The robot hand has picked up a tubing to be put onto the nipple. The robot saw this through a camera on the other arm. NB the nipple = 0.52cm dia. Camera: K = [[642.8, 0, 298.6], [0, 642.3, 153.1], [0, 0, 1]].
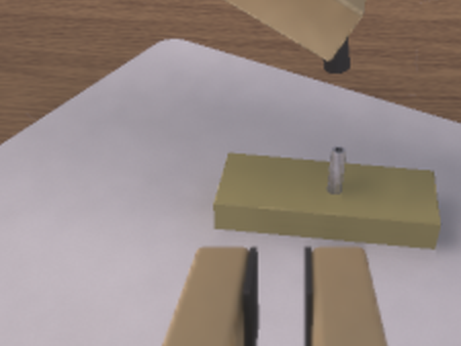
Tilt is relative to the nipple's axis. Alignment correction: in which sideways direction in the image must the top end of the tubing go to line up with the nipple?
Right

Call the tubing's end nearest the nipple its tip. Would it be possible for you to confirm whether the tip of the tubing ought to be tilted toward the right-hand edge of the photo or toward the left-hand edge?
It ought to be tilted toward the left-hand edge.

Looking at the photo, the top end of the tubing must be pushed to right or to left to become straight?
right

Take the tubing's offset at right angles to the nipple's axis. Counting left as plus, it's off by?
3 mm

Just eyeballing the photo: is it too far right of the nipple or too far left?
It's too far left.

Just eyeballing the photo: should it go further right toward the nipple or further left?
It should go further right.

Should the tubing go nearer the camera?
Yes

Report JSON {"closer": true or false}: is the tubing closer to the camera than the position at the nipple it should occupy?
{"closer": false}

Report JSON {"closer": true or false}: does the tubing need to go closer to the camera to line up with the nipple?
{"closer": true}
